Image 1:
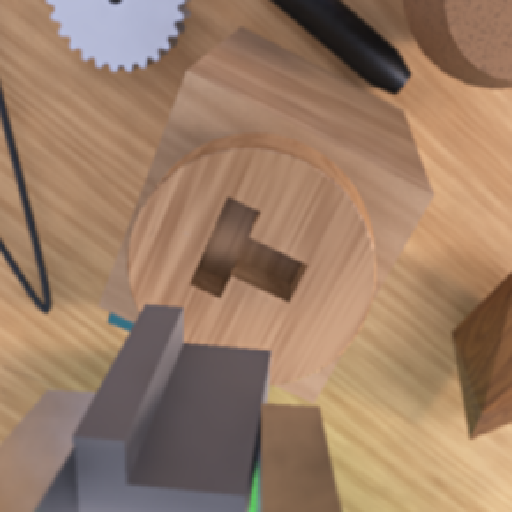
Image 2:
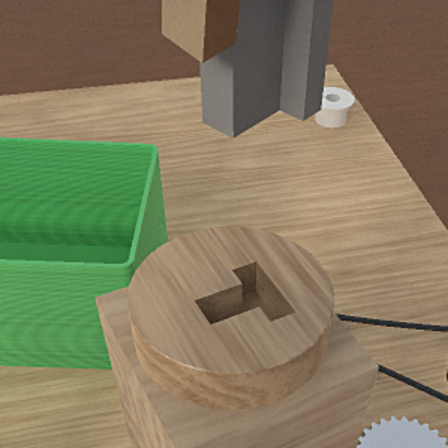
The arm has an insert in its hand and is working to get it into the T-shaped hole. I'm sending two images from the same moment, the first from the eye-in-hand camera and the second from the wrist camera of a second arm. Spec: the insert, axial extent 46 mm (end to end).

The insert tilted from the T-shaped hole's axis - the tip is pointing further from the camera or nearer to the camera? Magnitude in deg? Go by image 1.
0°
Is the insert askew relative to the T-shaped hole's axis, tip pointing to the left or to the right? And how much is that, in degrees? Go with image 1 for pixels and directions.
0°
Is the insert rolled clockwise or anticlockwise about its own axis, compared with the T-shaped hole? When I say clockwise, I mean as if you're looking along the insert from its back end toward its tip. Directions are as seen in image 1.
Anticlockwise
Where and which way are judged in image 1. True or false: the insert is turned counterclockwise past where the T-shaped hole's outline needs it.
True
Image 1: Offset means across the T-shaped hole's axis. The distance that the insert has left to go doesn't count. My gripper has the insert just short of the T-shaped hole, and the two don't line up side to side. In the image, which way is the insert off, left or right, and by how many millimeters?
Left, 2.9 mm
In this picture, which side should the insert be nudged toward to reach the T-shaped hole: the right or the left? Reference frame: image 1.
It should be nudged toward the right.
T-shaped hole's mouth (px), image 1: (253, 263)
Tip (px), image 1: (208, 367)
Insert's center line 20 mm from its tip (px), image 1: (190, 421)
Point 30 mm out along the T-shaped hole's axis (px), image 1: (240, 309)
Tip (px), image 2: (251, 110)
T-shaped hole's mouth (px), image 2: (239, 298)
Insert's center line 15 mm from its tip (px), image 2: (252, 46)
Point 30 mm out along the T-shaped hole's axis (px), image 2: (240, 220)
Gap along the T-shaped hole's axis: 6.14 cm
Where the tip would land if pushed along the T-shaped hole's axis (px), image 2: (248, 296)
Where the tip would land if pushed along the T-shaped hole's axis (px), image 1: (243, 257)
